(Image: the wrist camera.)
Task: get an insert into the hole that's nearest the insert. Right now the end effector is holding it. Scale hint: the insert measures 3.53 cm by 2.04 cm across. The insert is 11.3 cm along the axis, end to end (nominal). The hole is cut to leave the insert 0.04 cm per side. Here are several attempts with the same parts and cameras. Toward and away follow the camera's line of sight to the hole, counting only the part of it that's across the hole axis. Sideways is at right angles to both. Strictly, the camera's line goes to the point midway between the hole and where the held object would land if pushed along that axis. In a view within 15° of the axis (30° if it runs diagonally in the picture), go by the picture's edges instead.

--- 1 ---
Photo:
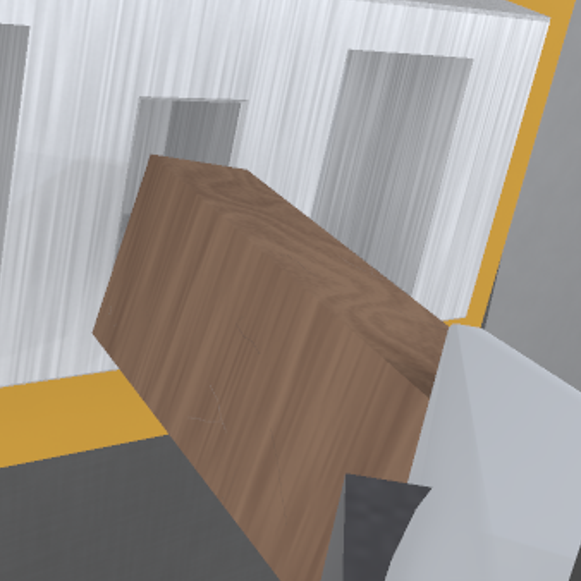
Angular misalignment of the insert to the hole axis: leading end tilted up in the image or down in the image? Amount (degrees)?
0°
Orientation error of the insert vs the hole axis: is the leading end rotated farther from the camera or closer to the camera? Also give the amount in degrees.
0°
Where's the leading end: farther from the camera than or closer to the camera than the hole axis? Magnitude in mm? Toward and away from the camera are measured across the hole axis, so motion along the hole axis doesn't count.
0.9 mm closer
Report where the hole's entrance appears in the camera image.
[179, 190]

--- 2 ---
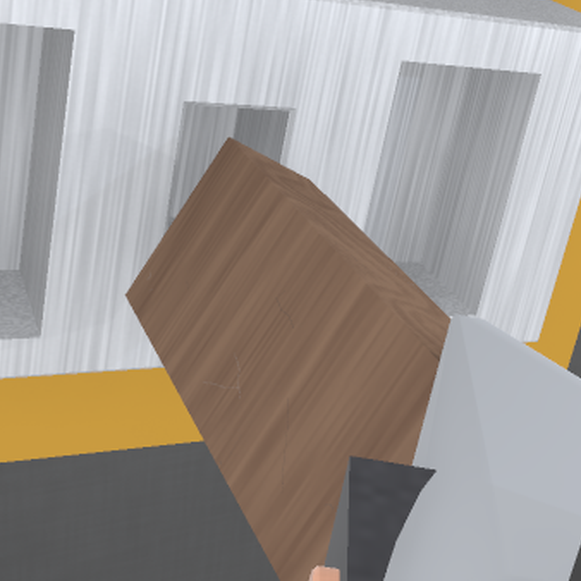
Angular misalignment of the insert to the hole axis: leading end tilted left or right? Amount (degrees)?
1° left
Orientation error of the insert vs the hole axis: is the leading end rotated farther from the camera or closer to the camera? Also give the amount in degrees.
3° closer
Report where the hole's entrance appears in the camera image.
[226, 195]

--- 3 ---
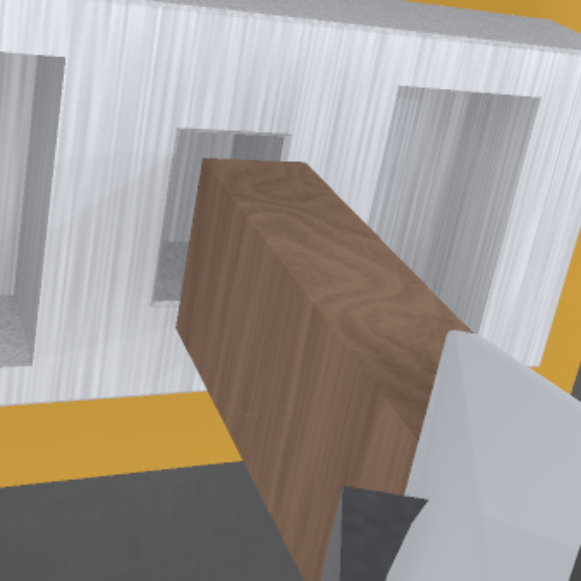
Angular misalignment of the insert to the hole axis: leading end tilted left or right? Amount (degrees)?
0°
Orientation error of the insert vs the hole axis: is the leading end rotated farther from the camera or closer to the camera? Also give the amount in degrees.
0°
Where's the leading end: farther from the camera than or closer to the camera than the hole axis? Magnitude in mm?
2.2 mm farther
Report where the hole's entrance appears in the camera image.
[220, 221]

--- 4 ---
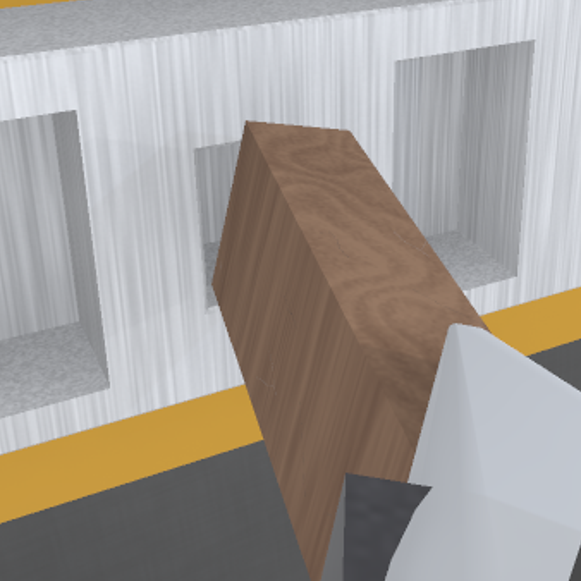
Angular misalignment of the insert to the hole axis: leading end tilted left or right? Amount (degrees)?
10° right
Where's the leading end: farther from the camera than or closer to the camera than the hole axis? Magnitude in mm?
8.1 mm closer
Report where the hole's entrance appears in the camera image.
[253, 223]

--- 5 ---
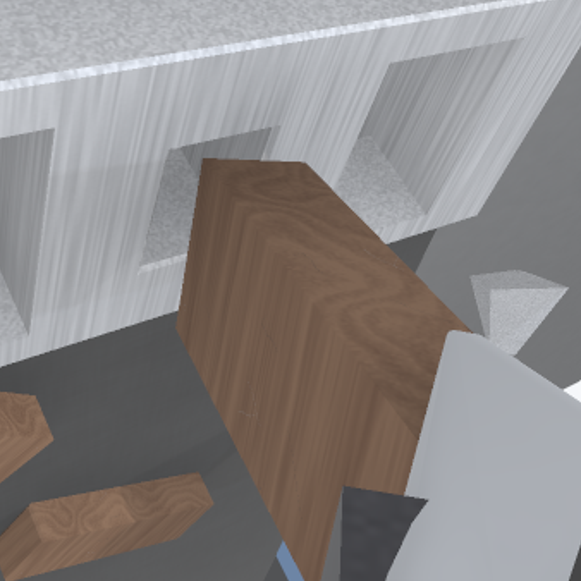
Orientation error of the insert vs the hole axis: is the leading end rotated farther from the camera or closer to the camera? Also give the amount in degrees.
30° farther
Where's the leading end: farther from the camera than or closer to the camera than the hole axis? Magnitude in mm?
2.0 mm farther
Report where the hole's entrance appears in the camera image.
[206, 202]

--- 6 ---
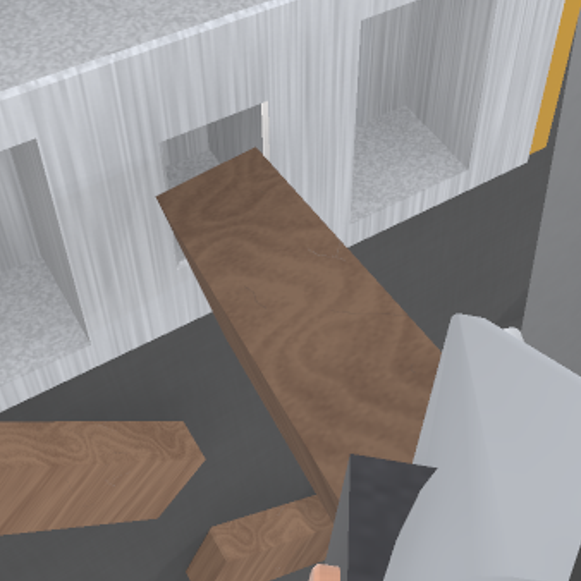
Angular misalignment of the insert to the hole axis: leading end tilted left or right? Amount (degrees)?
0°
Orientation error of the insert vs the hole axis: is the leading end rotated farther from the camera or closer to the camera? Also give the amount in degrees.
22° farther
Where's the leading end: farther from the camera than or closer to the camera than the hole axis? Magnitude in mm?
3.2 mm closer
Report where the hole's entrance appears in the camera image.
[220, 189]

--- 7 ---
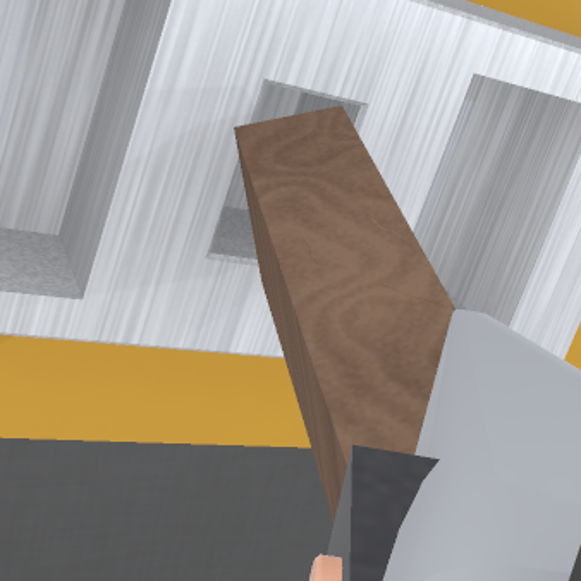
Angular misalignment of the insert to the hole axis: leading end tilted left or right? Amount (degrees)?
11° right
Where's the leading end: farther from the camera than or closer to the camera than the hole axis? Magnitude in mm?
0.1 mm farther
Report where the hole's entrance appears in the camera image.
[287, 181]

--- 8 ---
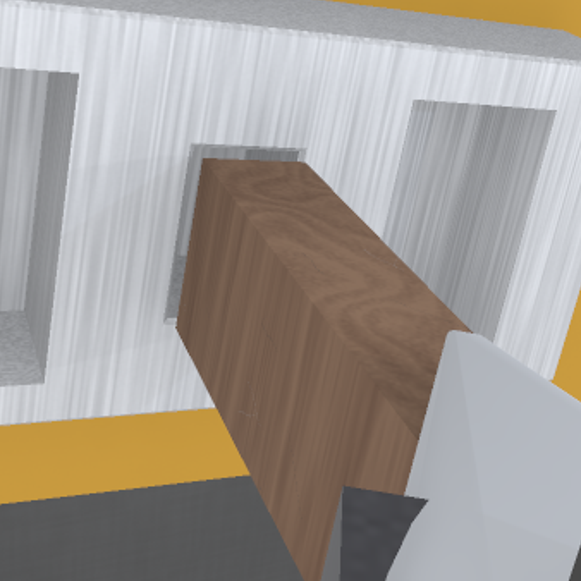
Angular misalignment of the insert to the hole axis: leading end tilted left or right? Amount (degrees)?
0°
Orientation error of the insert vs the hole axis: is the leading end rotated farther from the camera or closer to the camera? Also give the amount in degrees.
0°
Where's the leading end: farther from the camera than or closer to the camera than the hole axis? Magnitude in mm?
0.0 mm
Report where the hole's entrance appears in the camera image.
[234, 237]
